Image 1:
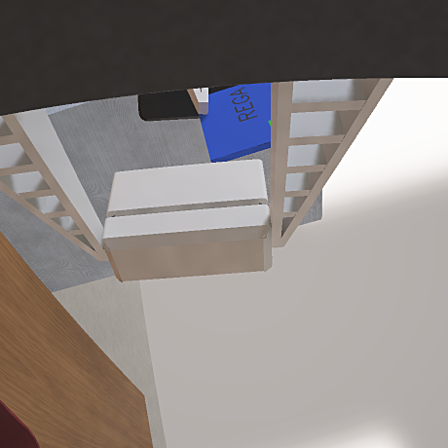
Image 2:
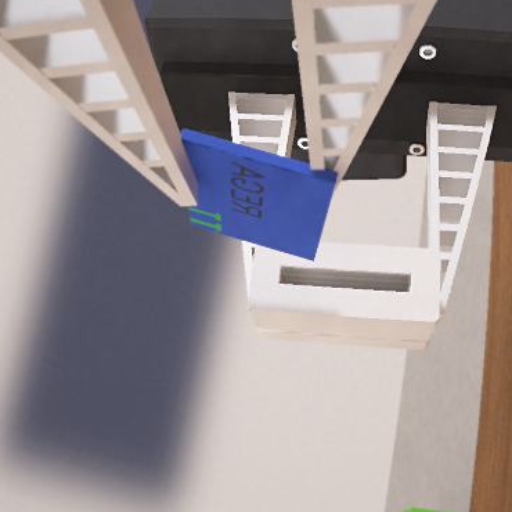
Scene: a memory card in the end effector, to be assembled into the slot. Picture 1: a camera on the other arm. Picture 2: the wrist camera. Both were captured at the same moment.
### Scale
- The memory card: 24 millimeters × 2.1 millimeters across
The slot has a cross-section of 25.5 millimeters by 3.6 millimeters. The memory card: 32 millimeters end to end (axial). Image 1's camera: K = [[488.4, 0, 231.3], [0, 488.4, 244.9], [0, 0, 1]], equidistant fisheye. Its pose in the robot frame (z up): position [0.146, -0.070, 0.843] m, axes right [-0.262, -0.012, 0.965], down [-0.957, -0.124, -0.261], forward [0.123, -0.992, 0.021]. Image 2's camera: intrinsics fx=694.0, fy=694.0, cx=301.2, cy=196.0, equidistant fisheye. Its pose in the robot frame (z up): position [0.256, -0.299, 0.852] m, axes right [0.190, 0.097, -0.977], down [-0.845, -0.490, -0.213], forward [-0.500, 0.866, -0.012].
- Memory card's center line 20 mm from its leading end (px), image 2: [256, 191]
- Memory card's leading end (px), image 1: [255, 149]
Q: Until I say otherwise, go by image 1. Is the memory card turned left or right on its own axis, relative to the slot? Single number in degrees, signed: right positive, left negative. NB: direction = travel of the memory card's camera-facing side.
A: -10
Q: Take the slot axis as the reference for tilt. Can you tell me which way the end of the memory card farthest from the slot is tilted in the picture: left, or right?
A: Left
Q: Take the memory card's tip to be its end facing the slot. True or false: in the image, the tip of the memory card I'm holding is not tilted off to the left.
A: True
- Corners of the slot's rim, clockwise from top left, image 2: [281, 266], [411, 274], [410, 292], [279, 283]
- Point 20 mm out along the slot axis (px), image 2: [344, 238]
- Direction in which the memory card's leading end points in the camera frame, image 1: [0.19, 0.73, -0.65]
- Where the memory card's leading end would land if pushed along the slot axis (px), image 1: [258, 171]
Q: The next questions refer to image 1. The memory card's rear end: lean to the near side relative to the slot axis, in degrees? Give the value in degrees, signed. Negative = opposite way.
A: 0
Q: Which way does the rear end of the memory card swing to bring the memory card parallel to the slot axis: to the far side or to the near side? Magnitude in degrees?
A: 0°
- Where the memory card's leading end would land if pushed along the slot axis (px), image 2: [259, 256]
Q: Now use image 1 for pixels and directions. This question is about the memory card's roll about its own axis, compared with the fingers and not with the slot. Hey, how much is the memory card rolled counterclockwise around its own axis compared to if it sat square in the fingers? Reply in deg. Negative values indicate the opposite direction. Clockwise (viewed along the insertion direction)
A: -18
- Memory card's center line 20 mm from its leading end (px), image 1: [240, 109]
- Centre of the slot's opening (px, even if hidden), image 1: [190, 187]
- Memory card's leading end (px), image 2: [253, 238]
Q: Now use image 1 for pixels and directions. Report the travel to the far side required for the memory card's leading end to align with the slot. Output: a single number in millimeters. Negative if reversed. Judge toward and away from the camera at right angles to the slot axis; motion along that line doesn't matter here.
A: 4.2
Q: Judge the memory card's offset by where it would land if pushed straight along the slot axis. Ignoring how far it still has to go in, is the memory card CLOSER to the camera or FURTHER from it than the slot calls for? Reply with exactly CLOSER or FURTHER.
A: CLOSER
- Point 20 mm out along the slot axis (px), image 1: [191, 140]
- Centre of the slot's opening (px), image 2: [345, 279]
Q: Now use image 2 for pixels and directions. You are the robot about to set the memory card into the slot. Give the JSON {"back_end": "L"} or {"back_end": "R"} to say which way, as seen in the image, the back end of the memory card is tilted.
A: {"back_end": "R"}
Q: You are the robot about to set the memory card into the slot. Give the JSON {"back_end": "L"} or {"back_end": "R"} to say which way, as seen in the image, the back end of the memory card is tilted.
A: {"back_end": "R"}
